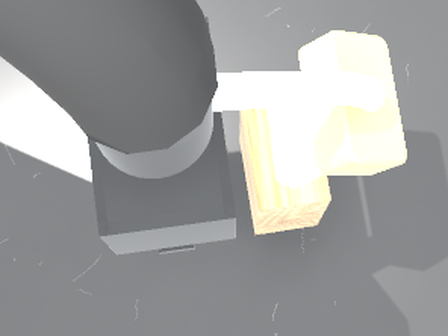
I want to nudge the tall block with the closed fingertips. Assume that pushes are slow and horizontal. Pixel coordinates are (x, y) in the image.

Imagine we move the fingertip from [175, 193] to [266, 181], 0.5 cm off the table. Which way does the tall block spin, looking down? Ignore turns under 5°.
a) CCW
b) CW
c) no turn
c
